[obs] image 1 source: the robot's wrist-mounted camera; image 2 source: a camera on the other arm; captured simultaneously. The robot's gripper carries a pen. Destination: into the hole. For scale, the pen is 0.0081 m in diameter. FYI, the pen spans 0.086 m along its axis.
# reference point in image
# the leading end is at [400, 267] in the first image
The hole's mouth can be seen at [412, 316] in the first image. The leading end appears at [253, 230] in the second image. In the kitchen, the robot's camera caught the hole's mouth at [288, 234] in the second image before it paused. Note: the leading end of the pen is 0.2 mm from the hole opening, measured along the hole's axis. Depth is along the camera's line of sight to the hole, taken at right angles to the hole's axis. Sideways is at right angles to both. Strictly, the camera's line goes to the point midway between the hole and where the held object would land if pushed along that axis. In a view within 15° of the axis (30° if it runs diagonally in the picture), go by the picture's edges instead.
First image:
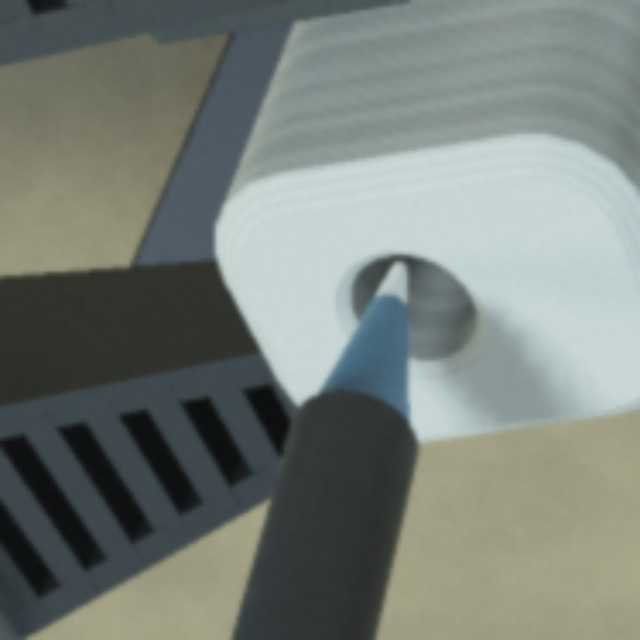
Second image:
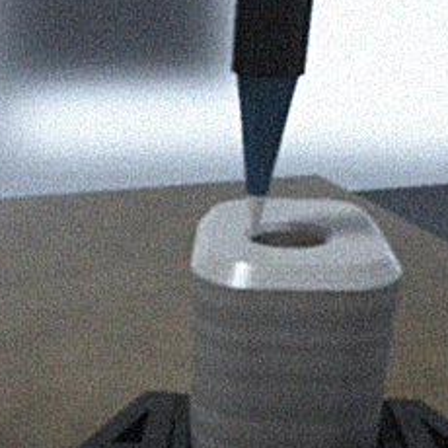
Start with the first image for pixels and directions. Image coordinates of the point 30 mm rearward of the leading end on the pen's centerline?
[319, 581]
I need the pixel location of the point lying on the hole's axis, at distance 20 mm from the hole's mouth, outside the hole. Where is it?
[359, 505]
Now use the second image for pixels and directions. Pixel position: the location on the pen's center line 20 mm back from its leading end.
[270, 44]
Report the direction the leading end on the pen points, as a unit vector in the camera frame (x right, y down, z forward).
[-0.03, 0.87, 0.50]
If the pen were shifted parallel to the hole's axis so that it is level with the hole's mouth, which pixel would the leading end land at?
[253, 231]
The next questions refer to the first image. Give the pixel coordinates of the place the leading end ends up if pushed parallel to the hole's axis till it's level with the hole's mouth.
[400, 265]
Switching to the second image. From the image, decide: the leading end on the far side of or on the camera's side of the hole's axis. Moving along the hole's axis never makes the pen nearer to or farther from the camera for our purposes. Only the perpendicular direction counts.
far side
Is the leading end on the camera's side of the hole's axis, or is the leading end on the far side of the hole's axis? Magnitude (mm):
far side, 1 mm
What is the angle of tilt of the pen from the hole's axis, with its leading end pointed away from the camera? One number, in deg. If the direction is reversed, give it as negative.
0
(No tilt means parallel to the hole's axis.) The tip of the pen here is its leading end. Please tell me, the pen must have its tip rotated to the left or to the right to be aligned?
To the right.
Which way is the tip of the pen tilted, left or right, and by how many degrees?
Left, 3 degrees
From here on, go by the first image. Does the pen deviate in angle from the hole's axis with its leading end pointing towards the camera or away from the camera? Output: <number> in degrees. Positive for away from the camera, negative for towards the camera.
-2
